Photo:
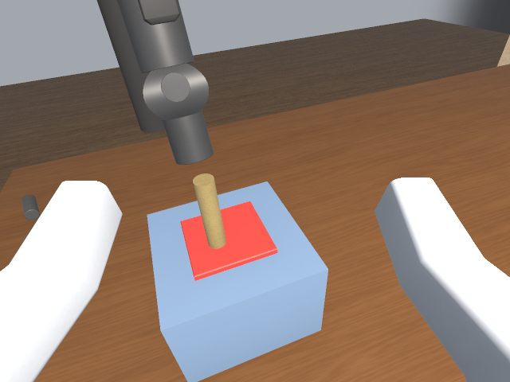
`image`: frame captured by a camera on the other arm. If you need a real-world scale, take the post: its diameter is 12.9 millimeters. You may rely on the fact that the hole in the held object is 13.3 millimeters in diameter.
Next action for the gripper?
Swing the held object's back end 4° right and 15° toward the camera, pivoting on its leading end. Shift the held object 2.0 mm right and 0.8 mm away from the camera. Then guide it straight on.
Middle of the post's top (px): (203, 179)
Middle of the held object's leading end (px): (194, 157)
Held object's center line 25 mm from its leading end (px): (181, 113)
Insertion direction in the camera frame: [0.07, 0.78, 0.62]
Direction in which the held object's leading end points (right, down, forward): [0.20, 0.89, 0.40]
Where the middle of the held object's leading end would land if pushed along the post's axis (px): (200, 181)
